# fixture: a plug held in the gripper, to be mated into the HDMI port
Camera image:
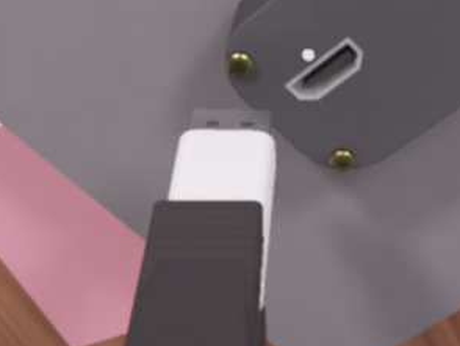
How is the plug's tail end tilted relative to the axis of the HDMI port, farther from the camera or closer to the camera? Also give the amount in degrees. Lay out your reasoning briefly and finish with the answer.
Tip at x=233, y=118
10 mm back along its center line: x=227, y=155
If it were straight, that would be at x=226, y=150
The difference has a component of 4.8 px farther from the camera
At about 4.66 px/mm, that's 4.8 / 4.66 = 1.0 mm
Its tail end leans asin(1.0 / 10) = 6° that way, so its tip points closer to the camera
Answer: farther, 6°
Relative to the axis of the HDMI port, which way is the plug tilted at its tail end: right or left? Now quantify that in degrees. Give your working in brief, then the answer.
Tip at x=233, y=118
10 mm back along its center line: x=227, y=155
If it were straight, that would be at x=226, y=150
The difference has a component of 2.3 px right
At about 5.77 px/mm, that's 2.3 / 5.77 = 0.4 mm
Its tail end leans asin(0.4 / 10) = 2° that way, so its tip points left
Answer: right, 2°
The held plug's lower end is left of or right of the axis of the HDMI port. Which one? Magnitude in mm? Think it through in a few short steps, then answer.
Tip at x=233, y=118, HDMI port at x=327, y=72
Gap along the axis ≈ 9.9 mm
Pushed straight in, it lands at x=239, y=89
Its miss has a component of 84.3 px left
Scale that way ≈ 5.37 px/mm
Offset = 84.3 / 5.37 = 15.7 mm
Answer: left, 15.7 mm
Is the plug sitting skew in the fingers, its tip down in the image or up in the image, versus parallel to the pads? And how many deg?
up, 10°
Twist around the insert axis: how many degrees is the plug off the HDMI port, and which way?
43°, clockwise
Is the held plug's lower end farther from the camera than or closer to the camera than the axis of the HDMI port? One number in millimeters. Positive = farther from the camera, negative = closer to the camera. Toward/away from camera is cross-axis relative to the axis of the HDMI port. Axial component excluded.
6.7
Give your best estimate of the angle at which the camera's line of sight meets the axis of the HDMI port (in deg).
31°
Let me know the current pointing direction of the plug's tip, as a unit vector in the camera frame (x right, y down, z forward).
[0.04, -0.65, 0.76]
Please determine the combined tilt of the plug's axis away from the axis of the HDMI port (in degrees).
6°
